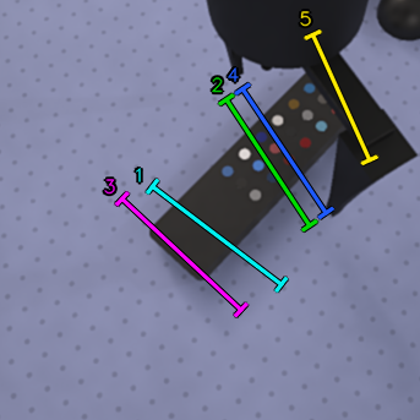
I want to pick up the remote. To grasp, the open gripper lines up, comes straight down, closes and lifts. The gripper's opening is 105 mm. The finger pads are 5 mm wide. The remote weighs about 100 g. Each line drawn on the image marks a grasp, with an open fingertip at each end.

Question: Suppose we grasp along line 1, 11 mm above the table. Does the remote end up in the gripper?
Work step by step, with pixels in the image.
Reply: Open fingertips: (152, 186) and (281, 284)
Way in: clear.
The fingers overlap it by 7 mm from their tips.
Width at the pads: 43 mm
Once gripped, the pads press on it head-on.
Weight: about 100 g
Center of mass: (263, 166), 55 mm horizontally from the middle of where it's gripped
The pads can hold that.
Answer: Yes.
